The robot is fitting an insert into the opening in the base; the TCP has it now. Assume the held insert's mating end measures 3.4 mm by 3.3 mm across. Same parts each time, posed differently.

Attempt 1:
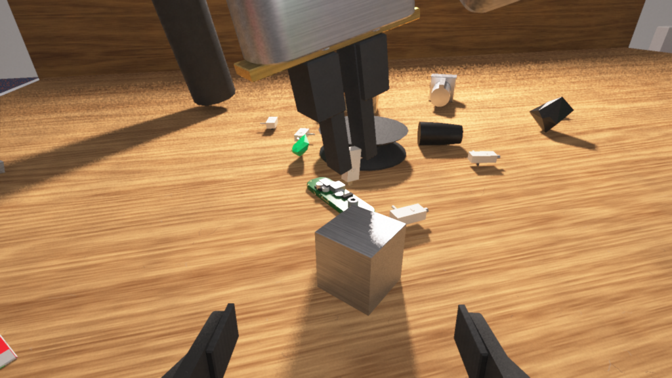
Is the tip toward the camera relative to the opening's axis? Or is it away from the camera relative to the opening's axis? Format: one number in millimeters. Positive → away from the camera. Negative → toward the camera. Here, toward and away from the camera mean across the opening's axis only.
3
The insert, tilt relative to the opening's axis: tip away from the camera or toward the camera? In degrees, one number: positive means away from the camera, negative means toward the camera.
-3
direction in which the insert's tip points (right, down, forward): [-0.05, 0.90, 0.44]

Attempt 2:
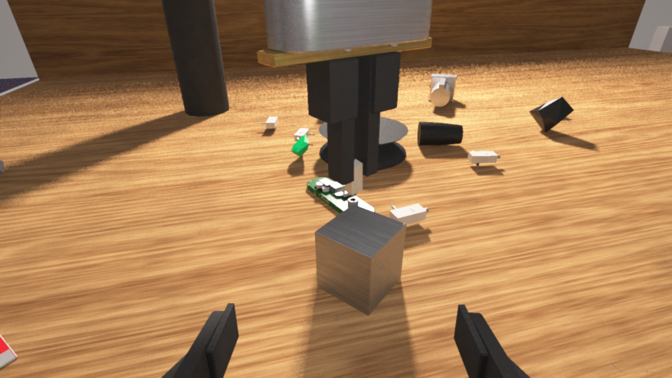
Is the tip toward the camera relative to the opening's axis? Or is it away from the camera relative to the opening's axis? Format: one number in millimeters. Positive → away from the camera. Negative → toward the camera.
1
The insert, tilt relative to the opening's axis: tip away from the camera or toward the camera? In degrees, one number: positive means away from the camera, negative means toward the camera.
10
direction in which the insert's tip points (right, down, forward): [0.05, 0.78, 0.62]

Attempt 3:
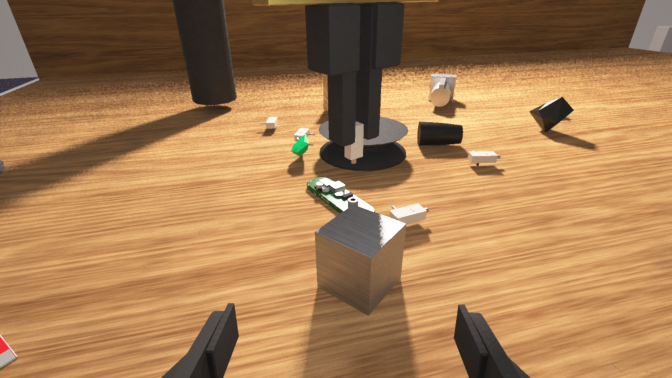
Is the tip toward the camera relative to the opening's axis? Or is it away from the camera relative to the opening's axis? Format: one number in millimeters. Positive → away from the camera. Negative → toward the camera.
0
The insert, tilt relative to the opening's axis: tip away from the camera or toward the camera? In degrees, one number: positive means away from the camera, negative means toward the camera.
0
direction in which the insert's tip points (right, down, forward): [0.01, 0.88, 0.48]

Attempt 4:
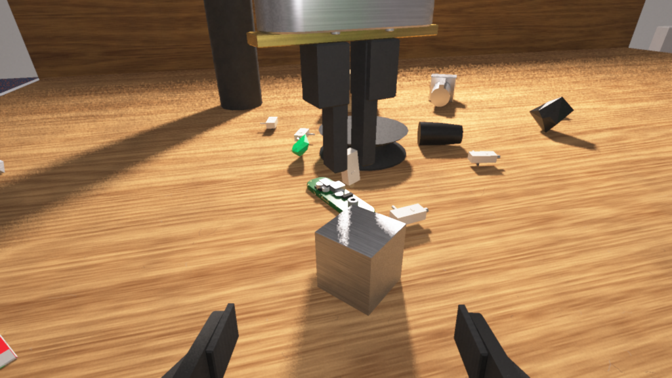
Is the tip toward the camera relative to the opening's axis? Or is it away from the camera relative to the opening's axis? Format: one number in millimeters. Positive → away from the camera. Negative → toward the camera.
-1
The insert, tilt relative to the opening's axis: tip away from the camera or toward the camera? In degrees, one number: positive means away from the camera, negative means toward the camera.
3
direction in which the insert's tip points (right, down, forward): [0.12, 0.85, 0.52]

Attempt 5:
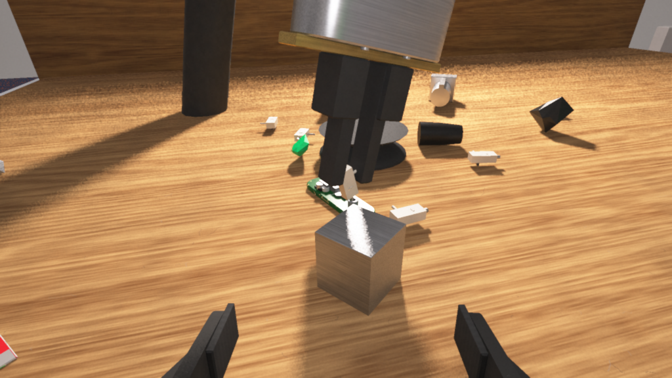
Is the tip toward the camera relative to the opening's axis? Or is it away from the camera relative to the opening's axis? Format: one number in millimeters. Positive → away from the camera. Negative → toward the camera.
-2
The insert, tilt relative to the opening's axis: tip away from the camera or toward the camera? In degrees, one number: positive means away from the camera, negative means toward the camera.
10
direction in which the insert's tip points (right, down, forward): [0.23, 0.76, 0.60]

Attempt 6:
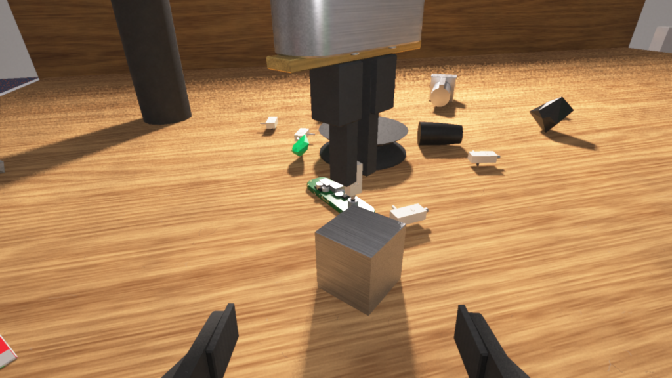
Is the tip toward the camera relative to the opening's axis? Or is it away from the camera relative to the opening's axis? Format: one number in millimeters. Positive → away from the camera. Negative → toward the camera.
0
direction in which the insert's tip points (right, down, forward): [0.01, 0.88, 0.48]
